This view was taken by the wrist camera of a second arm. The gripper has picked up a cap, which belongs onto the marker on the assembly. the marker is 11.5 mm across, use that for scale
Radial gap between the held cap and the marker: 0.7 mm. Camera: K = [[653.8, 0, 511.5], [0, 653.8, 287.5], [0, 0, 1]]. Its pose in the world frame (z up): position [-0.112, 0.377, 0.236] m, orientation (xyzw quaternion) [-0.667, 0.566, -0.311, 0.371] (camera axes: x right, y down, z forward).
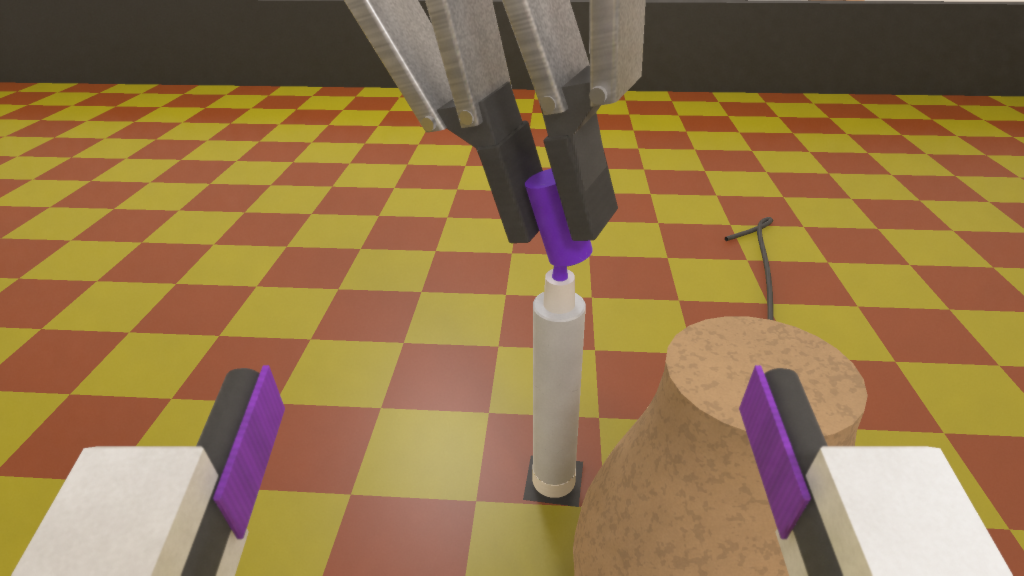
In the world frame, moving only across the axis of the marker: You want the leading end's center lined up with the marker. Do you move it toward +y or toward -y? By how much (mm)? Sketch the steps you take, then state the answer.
Move to the right ≈ -3.5 mm, along [0.08, -1.00, 0.01]
Move away from the viewer ≈ 2.1 mm, along [0.99, 0.08, 0.09]
y: -3.5 × -1.0 + 2.1 × 0.08 = 3.7 mm
Answer: +y, 3.7 mm
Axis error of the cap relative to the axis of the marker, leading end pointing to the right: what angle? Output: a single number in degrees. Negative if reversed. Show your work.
Leading end at (570, 255)
20 mm back along its center line: (555, 202)
If it were straight, that would be at (573, 204)
The difference has a component of 17.7 px to the left
At about 3.09 px/mm, that's 17.7 / 3.09 = 5.7 mm
Its back end leans asin(5.7 / 20) = 17° that way, so its leading end points to the right
Answer: 17
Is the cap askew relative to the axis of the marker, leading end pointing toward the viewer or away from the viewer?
Toward
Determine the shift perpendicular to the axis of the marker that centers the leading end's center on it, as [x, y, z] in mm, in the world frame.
[1.8, 3.6, 0.2]
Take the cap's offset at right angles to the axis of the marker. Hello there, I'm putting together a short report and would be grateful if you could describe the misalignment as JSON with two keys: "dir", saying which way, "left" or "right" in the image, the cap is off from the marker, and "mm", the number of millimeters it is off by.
{"dir": "right", "mm": 3.5}
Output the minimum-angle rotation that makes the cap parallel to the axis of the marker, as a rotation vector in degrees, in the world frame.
[17, -5, 1]
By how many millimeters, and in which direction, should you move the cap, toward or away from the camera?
2.1 mm away from the camera
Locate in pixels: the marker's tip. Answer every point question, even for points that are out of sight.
(560, 257)
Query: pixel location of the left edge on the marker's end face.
(555, 257)
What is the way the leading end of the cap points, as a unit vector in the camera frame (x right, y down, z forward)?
[0.30, 0.83, 0.47]
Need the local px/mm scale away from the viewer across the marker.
1.6
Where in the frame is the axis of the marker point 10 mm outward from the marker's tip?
(561, 232)
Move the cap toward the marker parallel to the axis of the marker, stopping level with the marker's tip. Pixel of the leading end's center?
(570, 261)
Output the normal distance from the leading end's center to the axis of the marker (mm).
4.1 mm
